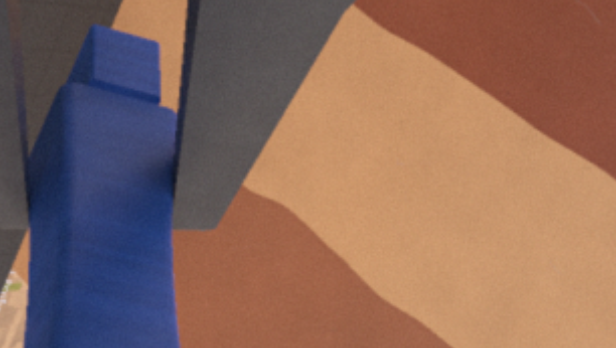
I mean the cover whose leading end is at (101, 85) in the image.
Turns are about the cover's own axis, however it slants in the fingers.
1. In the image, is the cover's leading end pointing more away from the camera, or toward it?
Away
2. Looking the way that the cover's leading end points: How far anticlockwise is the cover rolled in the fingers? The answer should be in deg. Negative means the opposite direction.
-19
